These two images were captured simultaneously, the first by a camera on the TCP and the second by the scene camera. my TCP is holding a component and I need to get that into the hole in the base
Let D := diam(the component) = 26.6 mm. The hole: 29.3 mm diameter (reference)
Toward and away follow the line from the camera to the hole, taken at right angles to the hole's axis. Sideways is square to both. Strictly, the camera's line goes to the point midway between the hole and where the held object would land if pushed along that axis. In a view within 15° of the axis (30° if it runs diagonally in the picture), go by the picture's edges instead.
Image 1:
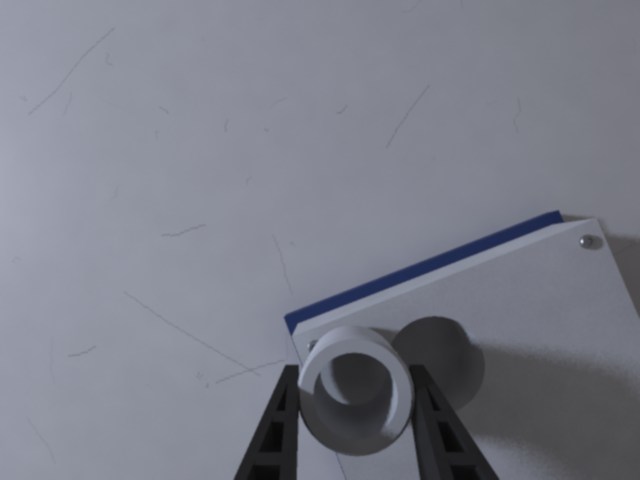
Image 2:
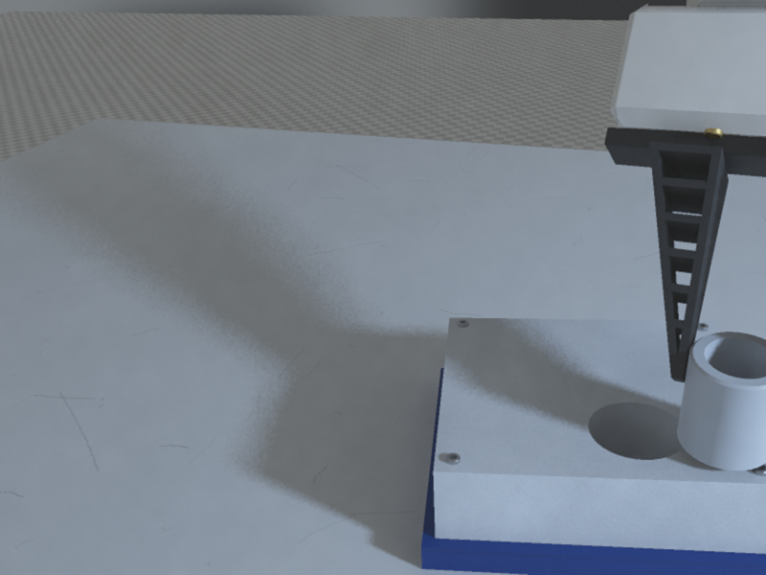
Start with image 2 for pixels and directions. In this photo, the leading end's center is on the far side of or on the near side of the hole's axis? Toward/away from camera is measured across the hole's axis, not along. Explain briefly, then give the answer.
Image 2: leading end at (724, 438), hole at (637, 429)
Image 1: leading end at (352, 371), hole at (435, 365)
Let g be the gap along the axis, d the offset away from image 2's camera, and s the offset to the right in image 2
s ≈ 24.8 mm
In image 2 it looks 1.0 mm out along the axis: 0.81 g + 0.59 d - 0.03 s = 1.0
In image 1 it looks -18.5 mm across the axis (right is positive): -0.6 d - 0.8 s = -18.5
Solving: g = 3.8 mm, d = -2.2 mm
So: Near side
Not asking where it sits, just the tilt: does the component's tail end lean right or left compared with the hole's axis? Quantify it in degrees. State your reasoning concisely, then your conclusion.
Leading end at (724, 438)
20 mm back along its center line: (735, 384)
If it were straight, that would be at (733, 381)
The difference has a component of 1.8 px right
At about 3.84 px/mm, that's 1.8 / 3.84 = 0.5 mm
Its tail end leans asin(0.5 / 20) = 1° that way, so its leading end points left
So: Right, 1°
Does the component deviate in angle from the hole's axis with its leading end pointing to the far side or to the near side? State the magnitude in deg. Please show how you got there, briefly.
If it were straight, the component would be seen about 55° from end-on
It's seen about 50° from end-on
Its tail end leans 55 - 50 = 5° to the near side, so its leading end points to the far side
So: Far side, 5°
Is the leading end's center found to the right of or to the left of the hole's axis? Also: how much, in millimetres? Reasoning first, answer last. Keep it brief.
Leading end at (724, 438), hole at (637, 429)
Gap along the axis ≈ 3.7 mm
Pushed straight in, it lands at (722, 448)
Its miss has a component of 87.5 px right
Scale that way ≈ 3.53 px/mm
Offset = 87.5 / 3.53 = 24.8 mm
So: Right, 24.8 mm
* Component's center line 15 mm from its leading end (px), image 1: (353, 382)
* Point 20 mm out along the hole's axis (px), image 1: (454, 384)
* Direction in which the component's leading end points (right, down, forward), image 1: [0.06, 0.11, 0.99]
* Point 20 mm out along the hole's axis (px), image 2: (642, 374)
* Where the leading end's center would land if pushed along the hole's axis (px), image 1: (352, 368)
